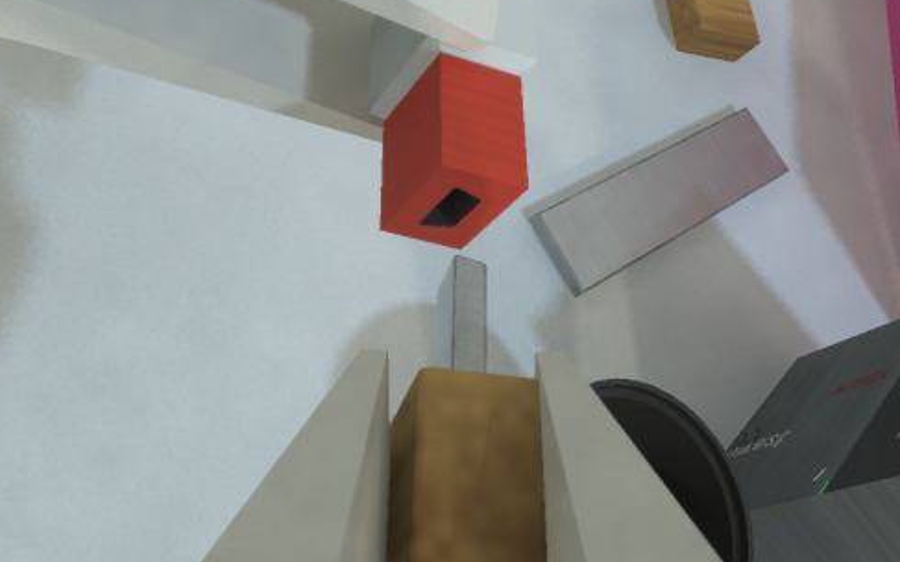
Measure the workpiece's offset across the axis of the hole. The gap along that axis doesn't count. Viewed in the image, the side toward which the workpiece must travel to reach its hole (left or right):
Left
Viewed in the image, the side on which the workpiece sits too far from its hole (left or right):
Right
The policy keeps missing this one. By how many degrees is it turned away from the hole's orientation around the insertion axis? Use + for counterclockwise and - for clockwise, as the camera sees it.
15°
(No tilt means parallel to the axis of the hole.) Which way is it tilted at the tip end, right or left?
right
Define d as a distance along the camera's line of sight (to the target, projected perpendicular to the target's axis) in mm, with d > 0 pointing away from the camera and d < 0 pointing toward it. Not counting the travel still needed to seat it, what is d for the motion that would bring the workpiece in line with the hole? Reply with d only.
1.8
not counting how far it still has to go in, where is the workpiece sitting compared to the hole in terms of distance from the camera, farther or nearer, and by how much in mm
nearer, 1.8 mm
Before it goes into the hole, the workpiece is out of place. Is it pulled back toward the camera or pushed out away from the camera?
Pulled back
